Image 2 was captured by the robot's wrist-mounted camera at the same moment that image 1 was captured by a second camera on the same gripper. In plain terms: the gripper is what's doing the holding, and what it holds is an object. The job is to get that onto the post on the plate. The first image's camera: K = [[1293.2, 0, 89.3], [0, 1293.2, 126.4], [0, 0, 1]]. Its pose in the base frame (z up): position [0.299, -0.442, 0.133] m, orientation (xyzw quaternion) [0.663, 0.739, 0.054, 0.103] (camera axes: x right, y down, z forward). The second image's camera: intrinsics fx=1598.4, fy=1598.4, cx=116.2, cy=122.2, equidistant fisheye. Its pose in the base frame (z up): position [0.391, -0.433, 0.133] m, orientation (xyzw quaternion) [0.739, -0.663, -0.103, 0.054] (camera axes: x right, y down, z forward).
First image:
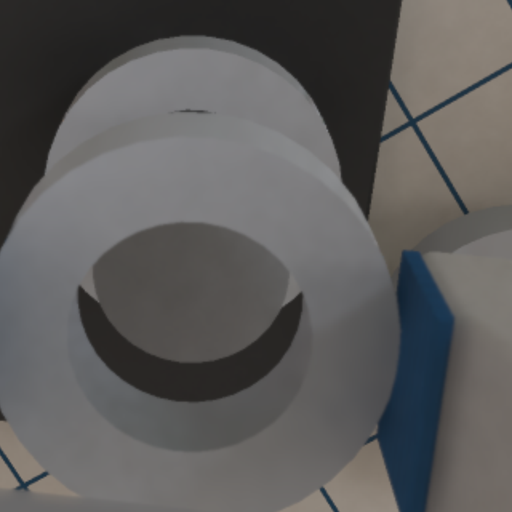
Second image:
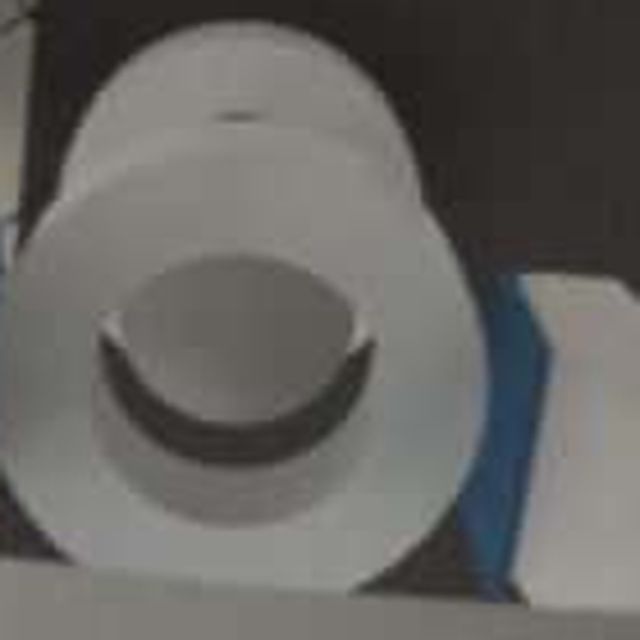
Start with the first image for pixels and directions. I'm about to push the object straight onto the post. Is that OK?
Yes. It's lined up and straight, so guide it straight on.
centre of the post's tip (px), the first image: (190, 270)
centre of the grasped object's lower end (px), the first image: (189, 297)
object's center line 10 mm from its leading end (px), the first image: (188, 335)
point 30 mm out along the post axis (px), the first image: (188, 386)
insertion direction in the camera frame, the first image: [0.08, -0.22, 0.97]
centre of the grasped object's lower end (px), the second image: (237, 345)
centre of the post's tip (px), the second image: (237, 313)
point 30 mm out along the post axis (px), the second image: (233, 455)
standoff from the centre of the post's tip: 8.2 mm
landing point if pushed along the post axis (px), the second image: (238, 312)
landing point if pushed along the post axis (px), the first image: (189, 271)
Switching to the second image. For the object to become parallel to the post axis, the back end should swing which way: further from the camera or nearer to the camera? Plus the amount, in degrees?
0 degrees
